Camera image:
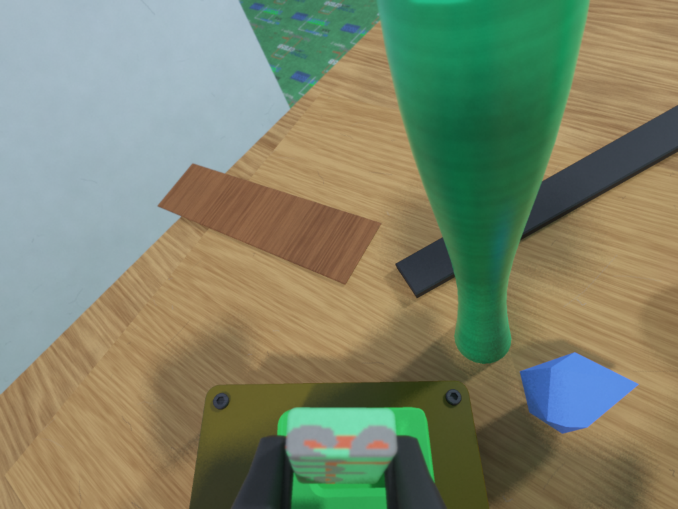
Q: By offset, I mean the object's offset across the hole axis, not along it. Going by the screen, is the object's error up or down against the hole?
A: The error is down on the screen.
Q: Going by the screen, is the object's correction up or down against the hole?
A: The correction is up on the screen.
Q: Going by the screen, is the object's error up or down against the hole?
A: The error is down on the screen.
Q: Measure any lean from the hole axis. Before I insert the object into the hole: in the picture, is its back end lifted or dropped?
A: Lifted
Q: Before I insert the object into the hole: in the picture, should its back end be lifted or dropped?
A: Dropped
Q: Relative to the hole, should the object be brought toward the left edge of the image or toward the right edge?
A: It should be brought toward the right edge.
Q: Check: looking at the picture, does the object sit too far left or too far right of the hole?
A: Too far left
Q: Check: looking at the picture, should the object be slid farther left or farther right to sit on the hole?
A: Farther right
